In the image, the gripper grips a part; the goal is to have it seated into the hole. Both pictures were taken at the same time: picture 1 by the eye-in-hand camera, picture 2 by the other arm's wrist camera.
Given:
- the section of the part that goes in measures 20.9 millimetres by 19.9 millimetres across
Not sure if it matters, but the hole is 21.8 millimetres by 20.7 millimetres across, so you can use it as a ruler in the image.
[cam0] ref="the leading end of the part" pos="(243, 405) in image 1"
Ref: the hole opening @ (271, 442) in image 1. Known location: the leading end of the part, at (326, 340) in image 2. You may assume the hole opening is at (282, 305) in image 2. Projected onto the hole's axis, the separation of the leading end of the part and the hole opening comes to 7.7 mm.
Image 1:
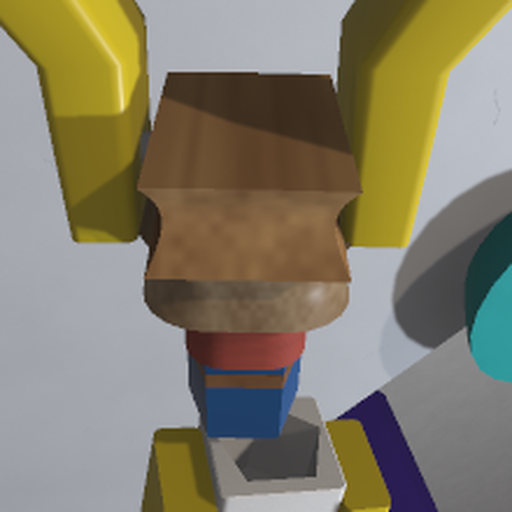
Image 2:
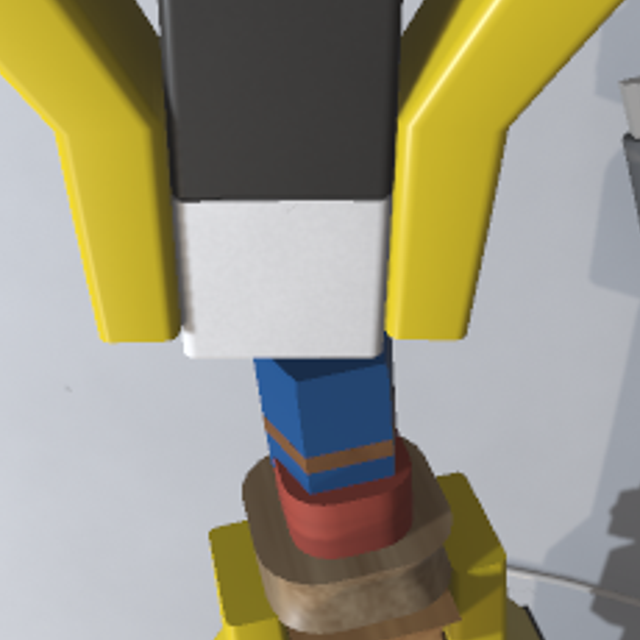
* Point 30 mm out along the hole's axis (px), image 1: (299, 323)
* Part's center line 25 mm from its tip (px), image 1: (245, 300)
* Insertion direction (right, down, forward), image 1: [-0.12, 0.75, 0.65]
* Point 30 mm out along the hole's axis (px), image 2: (284, 472)
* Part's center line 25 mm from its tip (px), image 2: (340, 470)
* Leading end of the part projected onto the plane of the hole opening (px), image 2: (327, 293)
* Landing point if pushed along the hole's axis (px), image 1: (238, 432)
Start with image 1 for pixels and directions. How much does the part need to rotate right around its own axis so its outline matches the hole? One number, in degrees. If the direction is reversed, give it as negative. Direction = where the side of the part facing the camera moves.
11
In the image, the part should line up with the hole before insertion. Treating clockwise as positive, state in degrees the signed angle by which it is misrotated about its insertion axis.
+11°
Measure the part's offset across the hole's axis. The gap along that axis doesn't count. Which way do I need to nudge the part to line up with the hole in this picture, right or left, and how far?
Right, 6.8 mm
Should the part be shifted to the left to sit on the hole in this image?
No
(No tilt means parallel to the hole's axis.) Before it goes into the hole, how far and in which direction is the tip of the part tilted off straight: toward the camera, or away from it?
2° away from the camera
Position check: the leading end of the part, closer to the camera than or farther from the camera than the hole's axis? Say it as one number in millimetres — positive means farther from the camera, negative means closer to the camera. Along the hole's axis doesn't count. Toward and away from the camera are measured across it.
0.9
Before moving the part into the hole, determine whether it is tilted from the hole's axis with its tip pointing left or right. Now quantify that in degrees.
6° right
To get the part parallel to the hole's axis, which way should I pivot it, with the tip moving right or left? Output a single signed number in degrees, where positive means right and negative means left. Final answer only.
-6
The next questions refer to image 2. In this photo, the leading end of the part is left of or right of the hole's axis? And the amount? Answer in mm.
6.0 mm right
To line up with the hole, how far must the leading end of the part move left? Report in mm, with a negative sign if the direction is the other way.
6.0
